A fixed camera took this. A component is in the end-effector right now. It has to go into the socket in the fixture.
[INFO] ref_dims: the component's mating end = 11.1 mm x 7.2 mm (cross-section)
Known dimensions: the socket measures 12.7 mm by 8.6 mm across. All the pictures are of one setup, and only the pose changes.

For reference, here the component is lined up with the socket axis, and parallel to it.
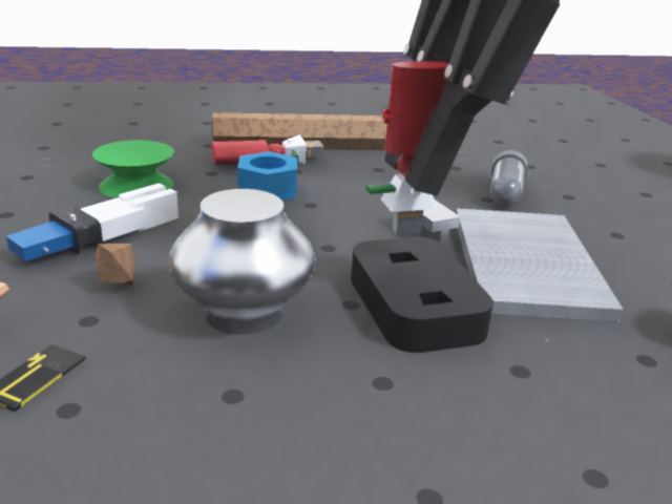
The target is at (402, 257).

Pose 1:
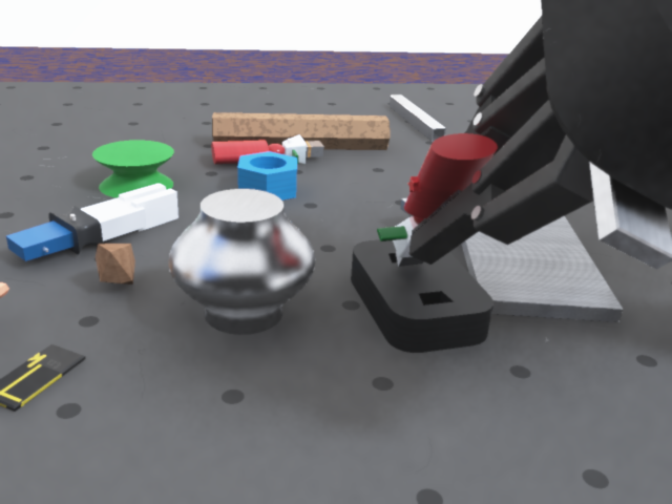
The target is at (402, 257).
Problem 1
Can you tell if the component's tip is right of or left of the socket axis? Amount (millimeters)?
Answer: right, 2.2 mm

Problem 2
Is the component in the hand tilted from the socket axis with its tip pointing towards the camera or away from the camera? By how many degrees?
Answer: away, 27 degrees

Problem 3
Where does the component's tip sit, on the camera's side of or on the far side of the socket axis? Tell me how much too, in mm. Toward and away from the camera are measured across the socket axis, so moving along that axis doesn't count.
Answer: camera's side, 4.8 mm

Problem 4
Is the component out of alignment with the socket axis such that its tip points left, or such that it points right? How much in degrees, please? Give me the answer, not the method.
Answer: left, 12 degrees
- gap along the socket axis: 2.1 mm

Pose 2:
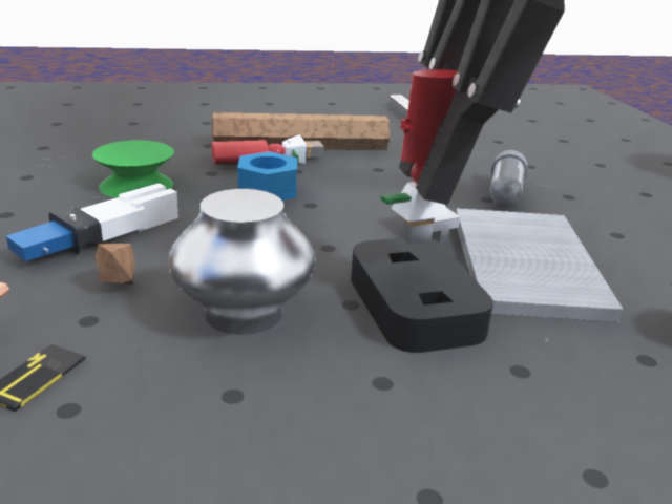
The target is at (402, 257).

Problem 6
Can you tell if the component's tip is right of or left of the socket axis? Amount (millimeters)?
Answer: right, 4.4 mm

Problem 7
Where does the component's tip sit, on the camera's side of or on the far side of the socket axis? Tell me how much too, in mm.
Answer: camera's side, 1.5 mm

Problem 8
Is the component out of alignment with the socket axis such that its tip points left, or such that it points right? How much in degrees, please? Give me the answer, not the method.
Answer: left, 2 degrees
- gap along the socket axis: 9.7 mm

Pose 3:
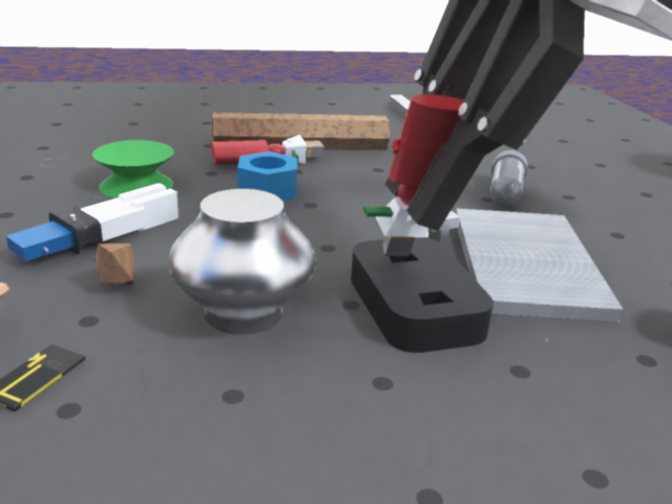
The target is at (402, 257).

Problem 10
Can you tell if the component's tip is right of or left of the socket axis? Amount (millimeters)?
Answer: left, 3.7 mm

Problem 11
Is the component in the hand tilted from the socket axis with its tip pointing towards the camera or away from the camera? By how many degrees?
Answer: away, 8 degrees

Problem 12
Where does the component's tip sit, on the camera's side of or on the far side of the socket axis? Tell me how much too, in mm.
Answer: camera's side, 1.5 mm

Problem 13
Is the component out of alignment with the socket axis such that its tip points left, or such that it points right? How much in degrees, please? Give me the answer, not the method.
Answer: left, 10 degrees
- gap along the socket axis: 3.2 mm

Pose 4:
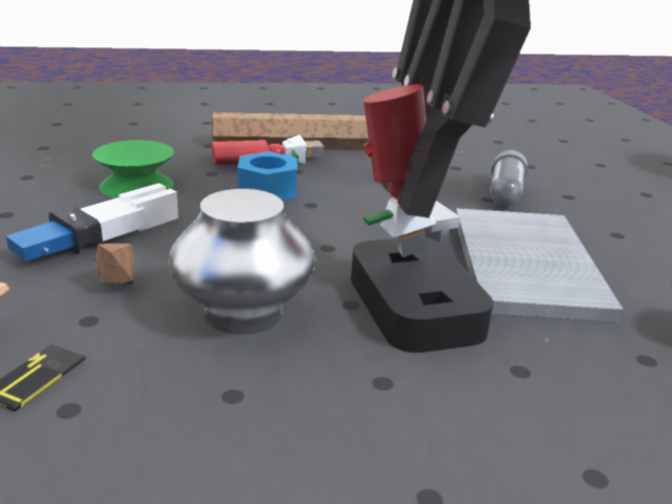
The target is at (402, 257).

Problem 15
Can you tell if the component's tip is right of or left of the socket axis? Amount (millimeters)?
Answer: right, 3.1 mm

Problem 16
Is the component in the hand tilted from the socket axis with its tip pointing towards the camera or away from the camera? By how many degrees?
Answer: away, 5 degrees

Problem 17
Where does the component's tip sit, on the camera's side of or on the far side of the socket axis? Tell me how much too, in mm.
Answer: far side, 1.4 mm

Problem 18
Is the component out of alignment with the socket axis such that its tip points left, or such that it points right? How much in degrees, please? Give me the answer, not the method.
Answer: right, 11 degrees
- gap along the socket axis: 3.1 mm

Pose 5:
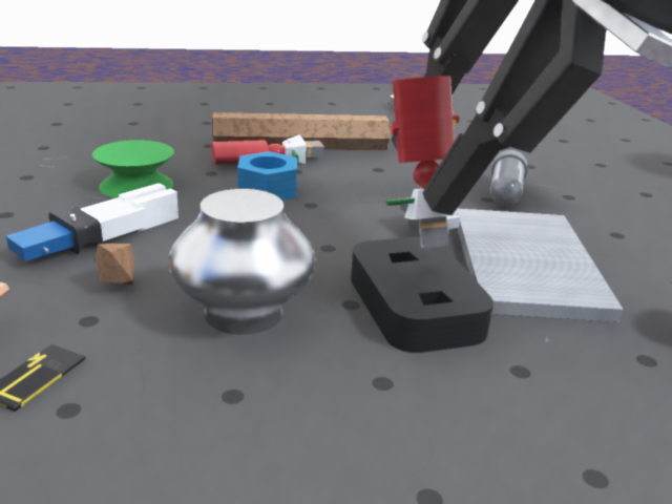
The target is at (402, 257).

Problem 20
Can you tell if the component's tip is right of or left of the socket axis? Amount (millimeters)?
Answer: right, 12.2 mm

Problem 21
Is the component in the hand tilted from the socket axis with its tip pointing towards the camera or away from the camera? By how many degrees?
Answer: towards, 19 degrees

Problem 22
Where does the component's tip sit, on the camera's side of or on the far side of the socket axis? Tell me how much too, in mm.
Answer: camera's side, 0.4 mm

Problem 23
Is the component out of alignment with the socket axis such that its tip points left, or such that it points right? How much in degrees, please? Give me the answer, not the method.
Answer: right, 11 degrees
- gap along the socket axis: 6.9 mm

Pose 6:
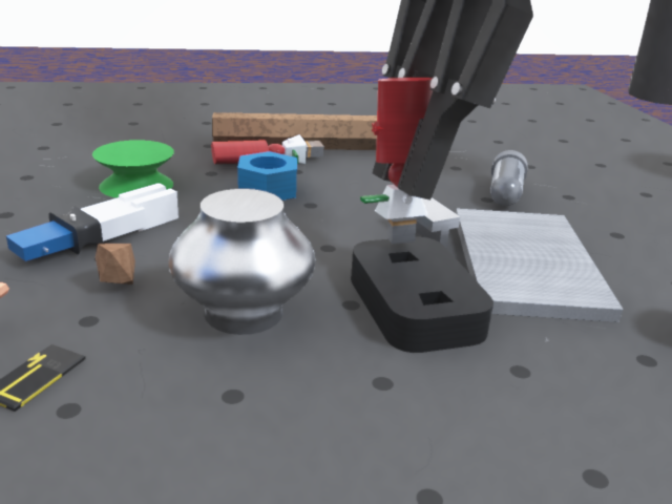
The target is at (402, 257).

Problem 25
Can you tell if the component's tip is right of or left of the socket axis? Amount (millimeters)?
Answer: left, 1.8 mm

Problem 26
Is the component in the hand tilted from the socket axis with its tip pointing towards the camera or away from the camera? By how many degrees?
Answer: towards, 7 degrees

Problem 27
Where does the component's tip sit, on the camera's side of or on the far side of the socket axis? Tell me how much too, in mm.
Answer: far side, 10.1 mm

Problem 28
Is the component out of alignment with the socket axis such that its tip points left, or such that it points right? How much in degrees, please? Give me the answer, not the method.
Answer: right, 4 degrees
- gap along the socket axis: 2.8 mm
